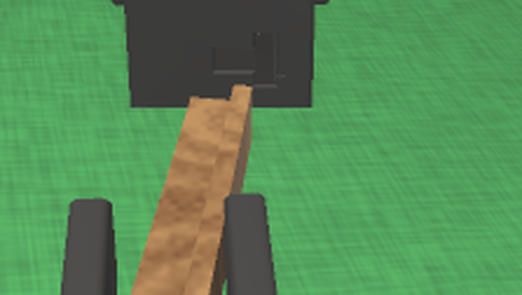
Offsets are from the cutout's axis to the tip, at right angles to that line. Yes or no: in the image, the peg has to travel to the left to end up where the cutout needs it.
No

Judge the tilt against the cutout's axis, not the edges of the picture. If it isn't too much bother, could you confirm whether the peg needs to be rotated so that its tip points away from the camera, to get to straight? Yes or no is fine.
No

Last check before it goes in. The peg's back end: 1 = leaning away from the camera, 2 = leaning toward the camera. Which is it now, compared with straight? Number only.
2

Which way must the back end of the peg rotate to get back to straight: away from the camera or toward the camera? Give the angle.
Away from the camera, 5°

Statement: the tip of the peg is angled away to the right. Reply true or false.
true

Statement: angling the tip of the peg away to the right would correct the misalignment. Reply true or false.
false
